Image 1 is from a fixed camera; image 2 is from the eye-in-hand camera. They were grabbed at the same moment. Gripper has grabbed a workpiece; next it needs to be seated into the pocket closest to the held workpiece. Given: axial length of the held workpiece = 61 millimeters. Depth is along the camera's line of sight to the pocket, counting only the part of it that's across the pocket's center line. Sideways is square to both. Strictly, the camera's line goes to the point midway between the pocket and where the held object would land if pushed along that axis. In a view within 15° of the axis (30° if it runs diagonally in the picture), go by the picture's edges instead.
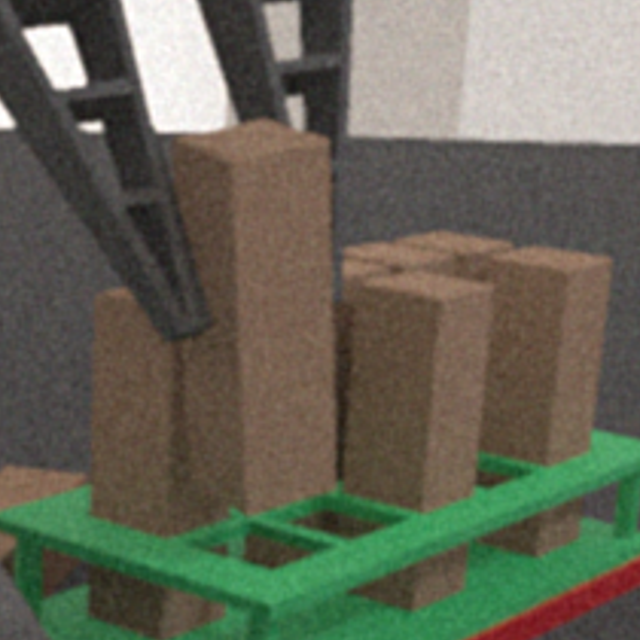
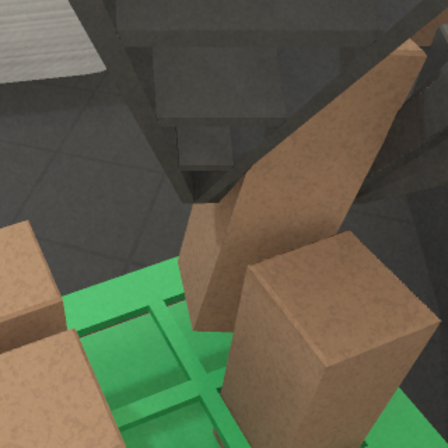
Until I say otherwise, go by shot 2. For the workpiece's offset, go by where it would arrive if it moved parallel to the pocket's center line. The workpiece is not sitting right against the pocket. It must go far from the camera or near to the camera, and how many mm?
Far from the camera, by 1.2 mm.

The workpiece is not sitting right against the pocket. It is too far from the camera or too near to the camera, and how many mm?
Too near to the camera, by 1.2 mm.

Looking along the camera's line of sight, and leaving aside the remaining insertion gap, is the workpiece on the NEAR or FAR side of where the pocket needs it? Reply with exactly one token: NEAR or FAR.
NEAR

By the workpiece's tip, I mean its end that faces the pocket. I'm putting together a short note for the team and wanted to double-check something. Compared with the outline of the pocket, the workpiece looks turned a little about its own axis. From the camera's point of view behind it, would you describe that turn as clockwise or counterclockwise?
Clockwise

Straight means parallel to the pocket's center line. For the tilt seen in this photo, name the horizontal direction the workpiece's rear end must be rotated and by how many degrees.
Left, 7°

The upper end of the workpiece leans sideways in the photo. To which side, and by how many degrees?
Right, 7°

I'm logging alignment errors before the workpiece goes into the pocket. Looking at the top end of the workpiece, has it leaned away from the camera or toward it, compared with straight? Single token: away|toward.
away
